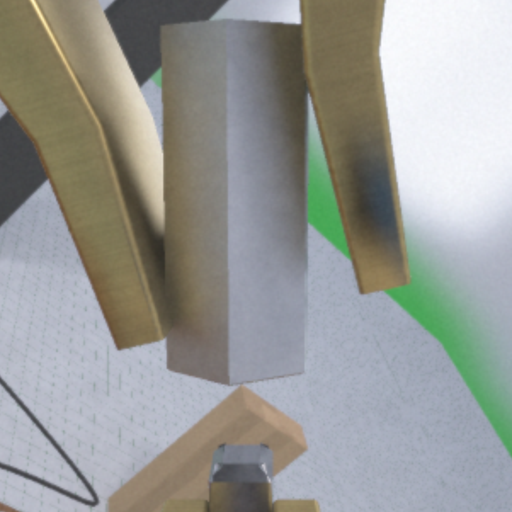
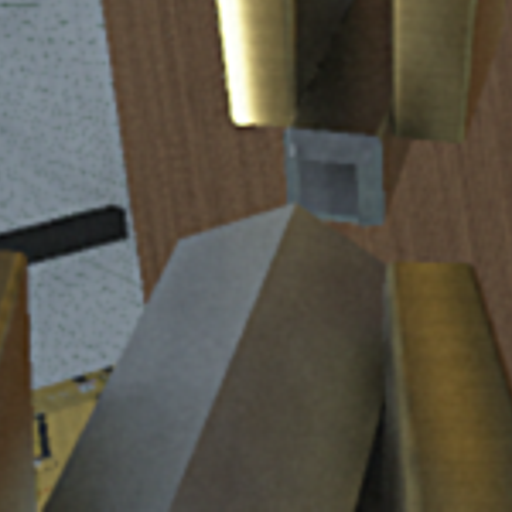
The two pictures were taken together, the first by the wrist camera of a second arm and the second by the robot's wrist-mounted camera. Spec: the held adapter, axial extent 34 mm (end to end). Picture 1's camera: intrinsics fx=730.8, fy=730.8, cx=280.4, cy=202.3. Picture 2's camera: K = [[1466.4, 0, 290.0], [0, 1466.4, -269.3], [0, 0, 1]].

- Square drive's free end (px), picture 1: (241, 454)
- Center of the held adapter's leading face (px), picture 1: (240, 360)
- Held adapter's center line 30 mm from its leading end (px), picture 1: (238, 67)
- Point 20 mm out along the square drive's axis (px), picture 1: (240, 264)
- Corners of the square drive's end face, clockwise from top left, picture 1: (218, 441), (267, 441), (266, 467), (214, 467)
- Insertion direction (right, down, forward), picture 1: [0.00, 0.99, 0.17]
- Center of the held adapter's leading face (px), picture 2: (295, 314)
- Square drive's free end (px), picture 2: (328, 188)
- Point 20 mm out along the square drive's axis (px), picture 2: (233, 409)
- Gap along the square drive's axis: 9 mm
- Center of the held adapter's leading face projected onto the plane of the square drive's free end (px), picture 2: (333, 222)
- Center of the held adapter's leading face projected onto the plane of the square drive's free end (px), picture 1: (241, 442)
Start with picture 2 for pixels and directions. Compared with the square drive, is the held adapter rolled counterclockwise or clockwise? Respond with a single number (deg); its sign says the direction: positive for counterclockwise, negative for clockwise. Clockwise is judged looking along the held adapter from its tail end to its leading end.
-4
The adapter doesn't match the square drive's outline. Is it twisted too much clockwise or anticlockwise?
clockwise
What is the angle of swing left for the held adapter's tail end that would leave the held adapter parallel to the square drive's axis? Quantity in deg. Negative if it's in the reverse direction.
1
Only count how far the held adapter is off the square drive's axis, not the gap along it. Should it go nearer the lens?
Yes
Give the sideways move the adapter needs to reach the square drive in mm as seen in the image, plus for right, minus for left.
-1 mm
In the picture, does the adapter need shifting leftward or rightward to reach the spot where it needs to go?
It needs shifting leftward.
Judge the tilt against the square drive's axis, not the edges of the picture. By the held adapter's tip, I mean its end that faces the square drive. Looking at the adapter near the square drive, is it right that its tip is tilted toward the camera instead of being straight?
Yes
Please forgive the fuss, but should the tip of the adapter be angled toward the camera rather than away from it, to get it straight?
No
